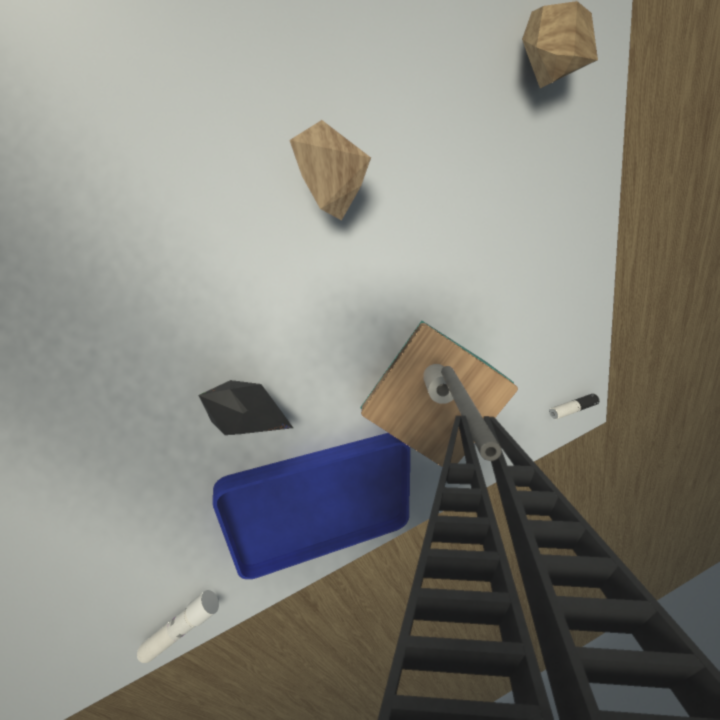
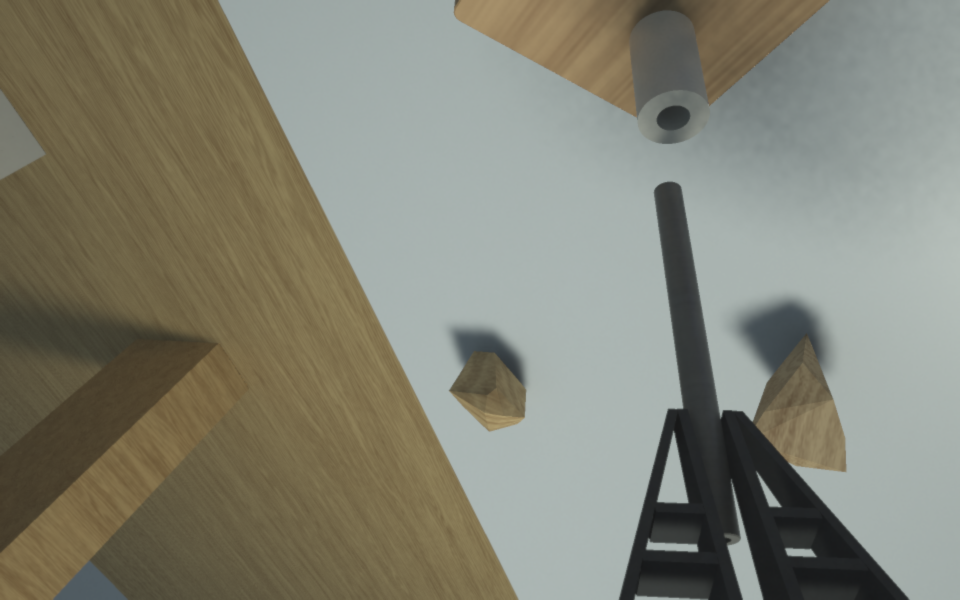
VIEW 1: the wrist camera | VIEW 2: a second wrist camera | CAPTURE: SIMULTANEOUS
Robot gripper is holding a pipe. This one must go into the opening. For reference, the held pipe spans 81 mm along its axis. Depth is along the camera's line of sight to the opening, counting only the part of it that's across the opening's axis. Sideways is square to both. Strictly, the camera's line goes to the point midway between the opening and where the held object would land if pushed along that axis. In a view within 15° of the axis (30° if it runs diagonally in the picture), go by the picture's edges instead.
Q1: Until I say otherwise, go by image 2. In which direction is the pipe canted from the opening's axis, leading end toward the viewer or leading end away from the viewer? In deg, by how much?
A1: Away, 2°
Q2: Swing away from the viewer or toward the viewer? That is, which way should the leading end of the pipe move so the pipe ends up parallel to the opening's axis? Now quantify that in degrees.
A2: Toward, 2°
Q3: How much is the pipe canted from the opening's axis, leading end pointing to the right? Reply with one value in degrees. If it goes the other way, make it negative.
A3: -1
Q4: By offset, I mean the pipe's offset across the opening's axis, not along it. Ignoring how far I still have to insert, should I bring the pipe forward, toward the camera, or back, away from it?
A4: I should bring it forward.
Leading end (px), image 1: [447, 371]
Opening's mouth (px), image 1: [443, 390]
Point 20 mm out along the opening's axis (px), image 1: [449, 402]
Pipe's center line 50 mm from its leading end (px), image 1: [468, 410]
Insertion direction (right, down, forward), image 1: [0.06, -0.23, 0.97]
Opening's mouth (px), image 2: [673, 118]
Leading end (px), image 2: [667, 191]
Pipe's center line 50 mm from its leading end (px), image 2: [696, 379]
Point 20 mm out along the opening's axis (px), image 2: [683, 184]
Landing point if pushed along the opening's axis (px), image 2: [663, 160]
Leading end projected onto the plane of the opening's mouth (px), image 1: [444, 366]
